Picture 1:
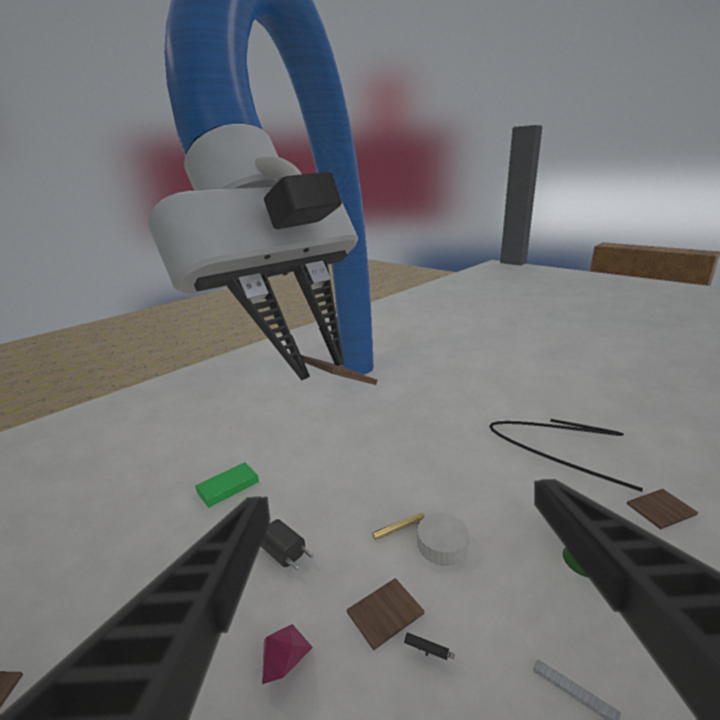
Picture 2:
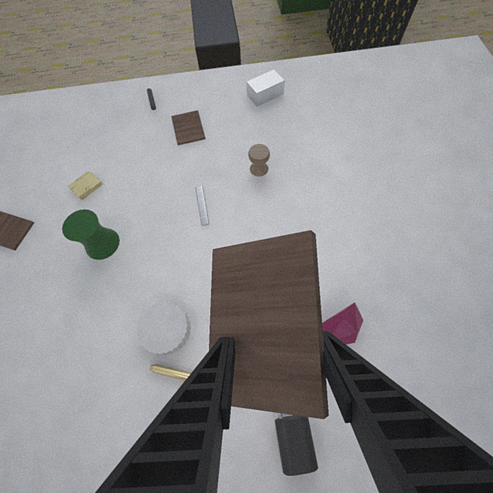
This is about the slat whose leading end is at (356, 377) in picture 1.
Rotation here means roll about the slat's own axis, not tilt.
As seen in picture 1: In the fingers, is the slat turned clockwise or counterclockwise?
Clockwise

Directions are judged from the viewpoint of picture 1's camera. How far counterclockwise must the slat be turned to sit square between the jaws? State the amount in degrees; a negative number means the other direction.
+30
